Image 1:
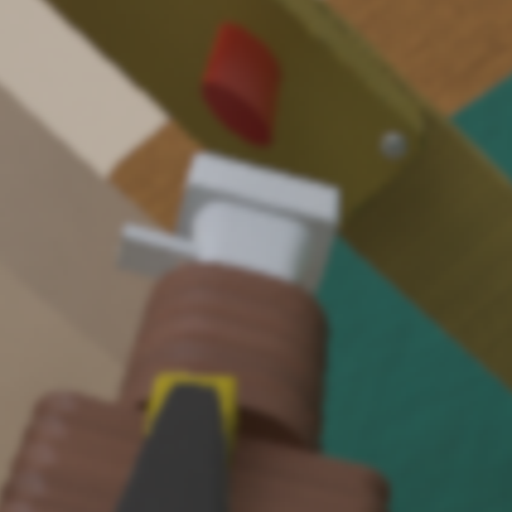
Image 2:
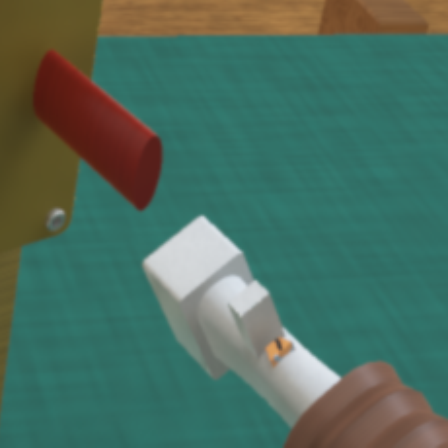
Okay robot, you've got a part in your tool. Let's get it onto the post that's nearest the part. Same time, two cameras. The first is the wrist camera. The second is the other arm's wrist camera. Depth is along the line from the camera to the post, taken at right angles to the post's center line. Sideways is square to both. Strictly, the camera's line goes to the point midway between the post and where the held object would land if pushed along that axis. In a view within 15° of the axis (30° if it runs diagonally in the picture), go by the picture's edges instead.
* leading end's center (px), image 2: (189, 278)
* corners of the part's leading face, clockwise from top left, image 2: (139, 262), (201, 213), (235, 294), (177, 341)
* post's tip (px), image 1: (236, 115)
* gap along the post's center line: 18 mm
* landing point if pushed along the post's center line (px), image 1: (265, 162)
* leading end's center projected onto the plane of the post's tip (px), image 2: (128, 221)
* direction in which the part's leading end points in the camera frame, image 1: [0.04, -0.34, 0.94]
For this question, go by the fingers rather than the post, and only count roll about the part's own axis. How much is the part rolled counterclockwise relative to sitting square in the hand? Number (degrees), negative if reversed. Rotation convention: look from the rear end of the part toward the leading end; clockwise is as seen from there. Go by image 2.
-15
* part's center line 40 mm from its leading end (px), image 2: (350, 441)
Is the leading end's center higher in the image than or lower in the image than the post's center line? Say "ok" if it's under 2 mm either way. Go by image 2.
lower
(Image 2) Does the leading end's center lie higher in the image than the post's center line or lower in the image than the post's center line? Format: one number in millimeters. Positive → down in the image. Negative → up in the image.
9
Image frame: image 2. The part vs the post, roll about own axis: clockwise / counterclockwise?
counterclockwise
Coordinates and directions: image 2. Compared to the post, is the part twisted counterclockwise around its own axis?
yes
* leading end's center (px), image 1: (258, 206)
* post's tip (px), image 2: (148, 173)
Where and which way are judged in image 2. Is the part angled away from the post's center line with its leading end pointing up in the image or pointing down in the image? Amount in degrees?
up, 2 deg
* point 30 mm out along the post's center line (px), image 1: (220, 189)
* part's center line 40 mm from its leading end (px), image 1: (232, 345)
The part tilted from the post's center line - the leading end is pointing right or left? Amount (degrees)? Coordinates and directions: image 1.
right, 1 deg
